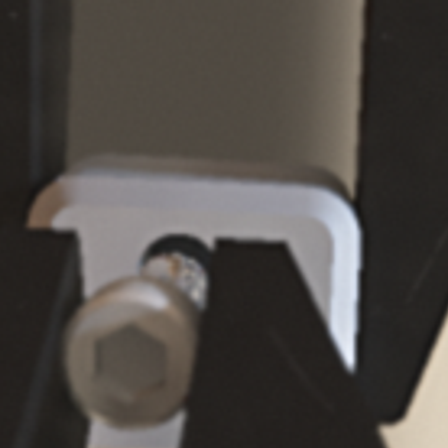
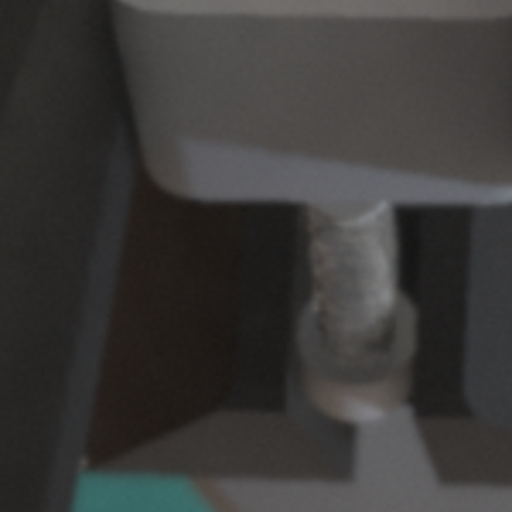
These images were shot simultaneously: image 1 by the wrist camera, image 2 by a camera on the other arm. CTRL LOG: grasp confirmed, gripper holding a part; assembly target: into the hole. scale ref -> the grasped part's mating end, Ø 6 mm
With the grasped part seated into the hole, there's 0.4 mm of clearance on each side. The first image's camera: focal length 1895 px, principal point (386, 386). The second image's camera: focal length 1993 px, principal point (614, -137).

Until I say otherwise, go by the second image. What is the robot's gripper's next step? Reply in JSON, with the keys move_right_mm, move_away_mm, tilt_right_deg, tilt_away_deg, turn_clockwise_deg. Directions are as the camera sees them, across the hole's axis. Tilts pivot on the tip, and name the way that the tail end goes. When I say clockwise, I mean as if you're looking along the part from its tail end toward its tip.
{"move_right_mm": 0.0, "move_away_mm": -0.2, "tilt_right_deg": 2, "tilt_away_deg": -1, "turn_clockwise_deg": 0}
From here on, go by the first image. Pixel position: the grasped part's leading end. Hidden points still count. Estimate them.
(171, 290)
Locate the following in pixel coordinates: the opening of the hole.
(178, 274)
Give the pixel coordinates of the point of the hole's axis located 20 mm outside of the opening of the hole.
(159, 319)
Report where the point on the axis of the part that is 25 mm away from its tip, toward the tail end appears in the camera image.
(130, 361)
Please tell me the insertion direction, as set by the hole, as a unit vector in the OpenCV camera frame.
[-0.04, -0.22, 0.98]
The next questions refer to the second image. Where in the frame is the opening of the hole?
(342, 128)
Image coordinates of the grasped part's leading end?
(348, 185)
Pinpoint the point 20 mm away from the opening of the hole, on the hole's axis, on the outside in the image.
(361, 292)
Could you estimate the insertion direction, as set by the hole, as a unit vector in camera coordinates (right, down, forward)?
[0.03, -0.70, -0.71]
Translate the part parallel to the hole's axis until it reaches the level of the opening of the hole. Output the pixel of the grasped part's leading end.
(342, 126)
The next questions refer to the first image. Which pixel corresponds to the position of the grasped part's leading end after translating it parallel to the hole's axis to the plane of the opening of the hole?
(178, 276)
